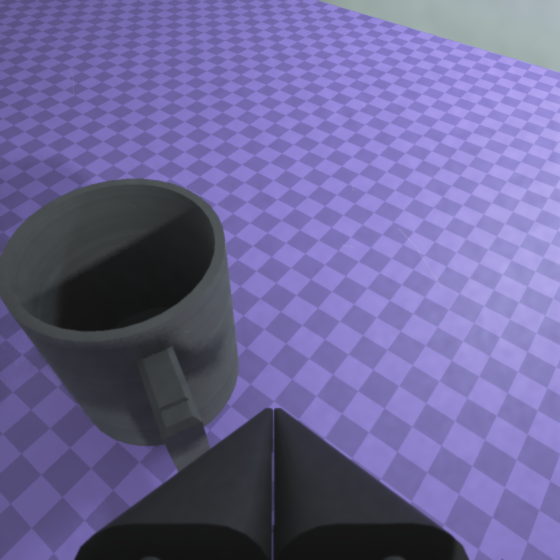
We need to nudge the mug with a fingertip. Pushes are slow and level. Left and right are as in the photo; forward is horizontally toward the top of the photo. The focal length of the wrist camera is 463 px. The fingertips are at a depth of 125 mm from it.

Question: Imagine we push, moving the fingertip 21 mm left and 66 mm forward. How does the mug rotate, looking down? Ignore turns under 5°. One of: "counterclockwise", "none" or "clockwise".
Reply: counterclockwise

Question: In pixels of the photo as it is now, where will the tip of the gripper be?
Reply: [217, 246]

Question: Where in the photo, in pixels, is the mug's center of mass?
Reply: [149, 337]

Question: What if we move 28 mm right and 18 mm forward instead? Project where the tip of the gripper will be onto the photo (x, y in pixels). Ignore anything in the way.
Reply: [368, 363]

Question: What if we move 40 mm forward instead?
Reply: [274, 304]

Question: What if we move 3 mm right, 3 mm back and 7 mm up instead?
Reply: [283, 425]

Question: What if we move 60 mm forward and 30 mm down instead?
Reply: [274, 309]
